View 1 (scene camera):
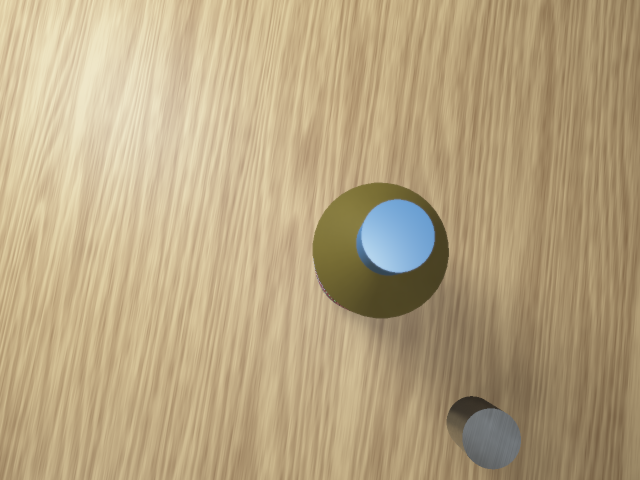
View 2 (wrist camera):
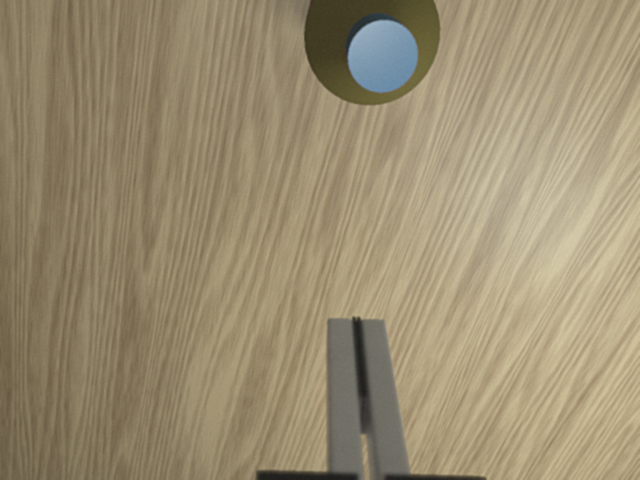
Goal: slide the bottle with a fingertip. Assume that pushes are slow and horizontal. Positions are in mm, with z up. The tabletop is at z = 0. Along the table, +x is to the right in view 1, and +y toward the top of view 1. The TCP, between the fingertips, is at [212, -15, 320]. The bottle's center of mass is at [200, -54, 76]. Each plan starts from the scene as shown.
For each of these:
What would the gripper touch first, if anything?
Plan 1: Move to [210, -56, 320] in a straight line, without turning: Nothing
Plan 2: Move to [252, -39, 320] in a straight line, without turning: Nothing
